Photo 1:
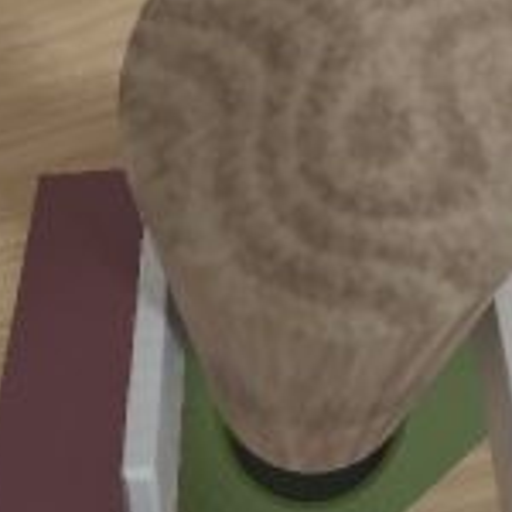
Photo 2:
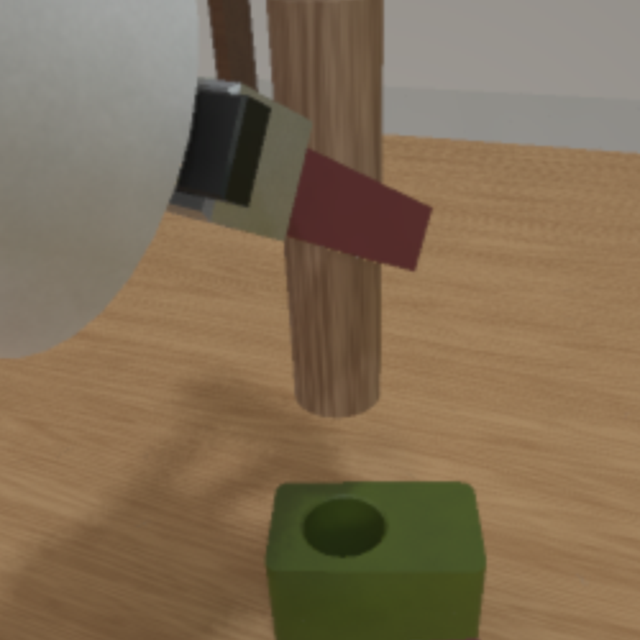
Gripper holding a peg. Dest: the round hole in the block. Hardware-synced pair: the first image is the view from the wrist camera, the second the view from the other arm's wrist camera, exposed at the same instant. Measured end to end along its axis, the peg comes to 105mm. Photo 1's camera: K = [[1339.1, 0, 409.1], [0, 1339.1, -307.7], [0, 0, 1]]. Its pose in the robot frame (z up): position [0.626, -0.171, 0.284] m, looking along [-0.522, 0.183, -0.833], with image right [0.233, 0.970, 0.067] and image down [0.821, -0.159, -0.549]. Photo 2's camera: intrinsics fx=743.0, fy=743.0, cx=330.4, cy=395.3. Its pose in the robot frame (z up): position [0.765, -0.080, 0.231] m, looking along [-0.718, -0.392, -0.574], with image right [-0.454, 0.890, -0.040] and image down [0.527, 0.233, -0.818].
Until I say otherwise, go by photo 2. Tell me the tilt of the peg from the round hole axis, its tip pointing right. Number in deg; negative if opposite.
0
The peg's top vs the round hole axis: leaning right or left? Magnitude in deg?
0°
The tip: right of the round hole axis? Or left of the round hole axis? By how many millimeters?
0 mm
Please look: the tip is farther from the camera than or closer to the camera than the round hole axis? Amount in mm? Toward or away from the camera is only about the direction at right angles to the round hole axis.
0 mm
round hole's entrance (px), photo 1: [311, 397]
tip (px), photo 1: [315, 351]
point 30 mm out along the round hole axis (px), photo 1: [313, 372]
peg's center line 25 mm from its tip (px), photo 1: [319, 318]
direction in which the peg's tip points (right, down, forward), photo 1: [-0.08, 0.55, 0.83]
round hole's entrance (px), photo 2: [344, 524]
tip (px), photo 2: [337, 392]
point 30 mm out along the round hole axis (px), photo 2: [341, 456]
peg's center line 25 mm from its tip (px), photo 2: [335, 318]
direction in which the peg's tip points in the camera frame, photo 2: [0.03, 0.81, 0.58]
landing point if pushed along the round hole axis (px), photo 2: [343, 525]
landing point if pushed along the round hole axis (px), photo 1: [312, 400]
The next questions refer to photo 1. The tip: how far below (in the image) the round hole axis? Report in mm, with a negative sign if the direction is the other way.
1
